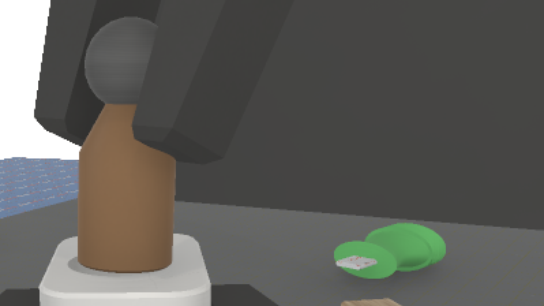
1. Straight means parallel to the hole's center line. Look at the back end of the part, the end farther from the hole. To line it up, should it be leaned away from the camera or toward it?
Toward it

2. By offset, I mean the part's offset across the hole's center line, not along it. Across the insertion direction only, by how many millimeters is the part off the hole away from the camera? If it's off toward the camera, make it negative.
-2.8 mm

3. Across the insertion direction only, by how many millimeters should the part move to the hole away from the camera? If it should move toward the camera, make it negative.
+2.8 mm

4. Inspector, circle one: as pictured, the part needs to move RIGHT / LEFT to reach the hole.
Left

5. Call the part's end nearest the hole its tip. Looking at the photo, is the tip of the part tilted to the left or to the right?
To the left.

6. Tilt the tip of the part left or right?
Right

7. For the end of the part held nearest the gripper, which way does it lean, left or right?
right
